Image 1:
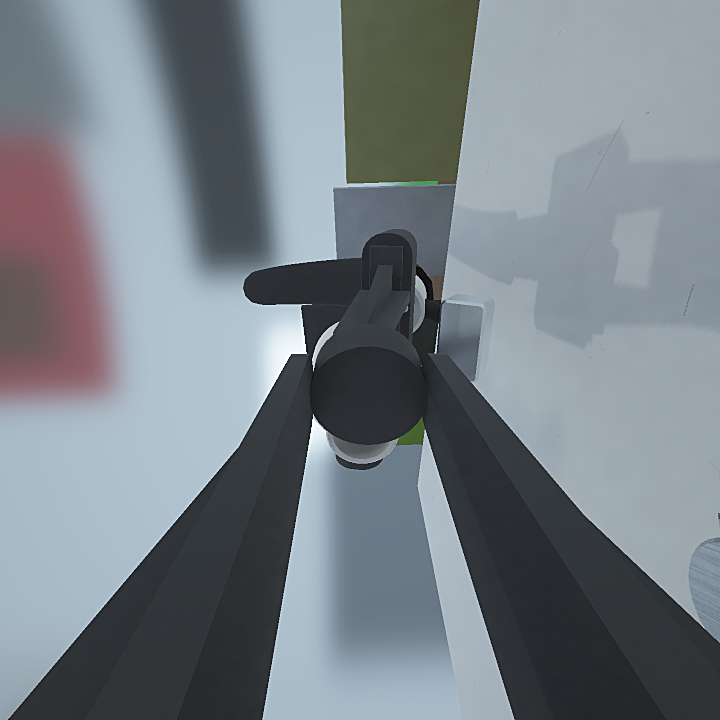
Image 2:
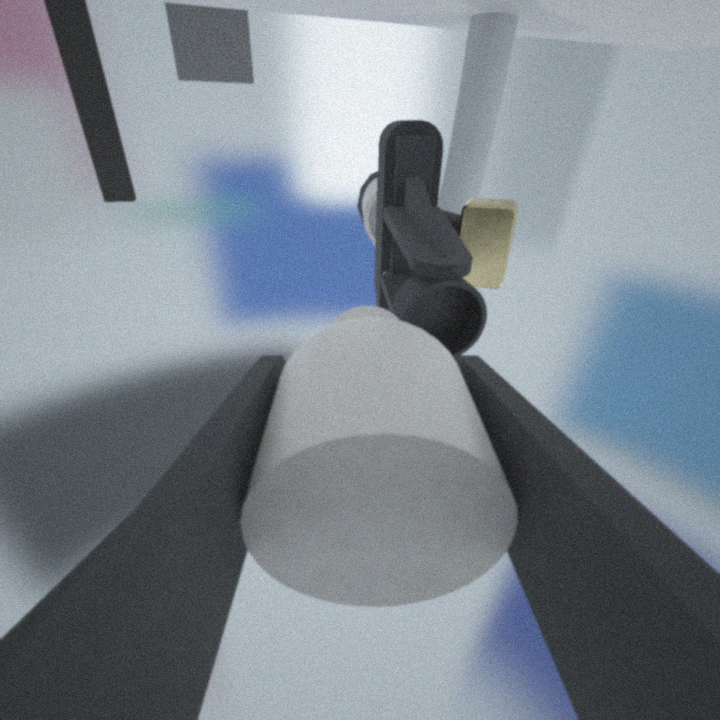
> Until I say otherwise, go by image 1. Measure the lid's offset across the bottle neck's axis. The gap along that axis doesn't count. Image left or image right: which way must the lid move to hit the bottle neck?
Image left
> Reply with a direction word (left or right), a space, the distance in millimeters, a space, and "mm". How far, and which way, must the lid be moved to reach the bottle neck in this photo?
left 3 mm
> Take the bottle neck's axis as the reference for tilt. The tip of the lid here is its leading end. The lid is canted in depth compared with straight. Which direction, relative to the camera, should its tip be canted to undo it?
Away from the camera
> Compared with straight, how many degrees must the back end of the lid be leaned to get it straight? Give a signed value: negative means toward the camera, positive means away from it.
-8°
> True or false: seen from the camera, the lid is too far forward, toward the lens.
True
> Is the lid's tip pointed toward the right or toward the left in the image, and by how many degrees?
Toward the right, 2°
